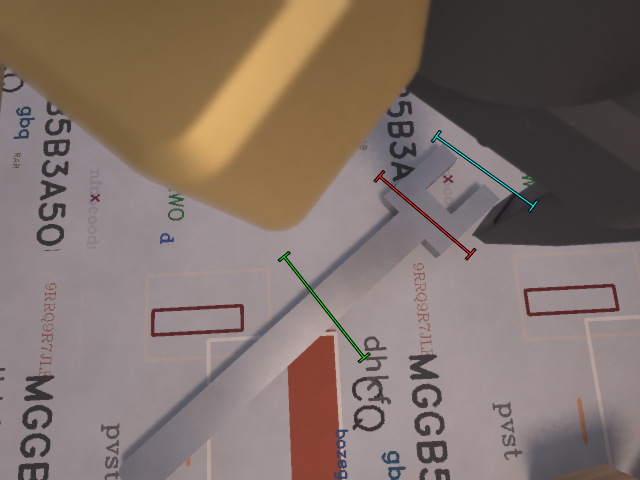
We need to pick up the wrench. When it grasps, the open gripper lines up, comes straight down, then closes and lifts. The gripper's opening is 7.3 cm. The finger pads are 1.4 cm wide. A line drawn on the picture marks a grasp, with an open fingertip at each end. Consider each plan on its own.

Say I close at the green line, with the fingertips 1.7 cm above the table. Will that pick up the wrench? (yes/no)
no

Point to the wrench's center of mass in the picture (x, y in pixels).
(326, 304)

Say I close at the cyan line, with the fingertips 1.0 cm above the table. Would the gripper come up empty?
Yes
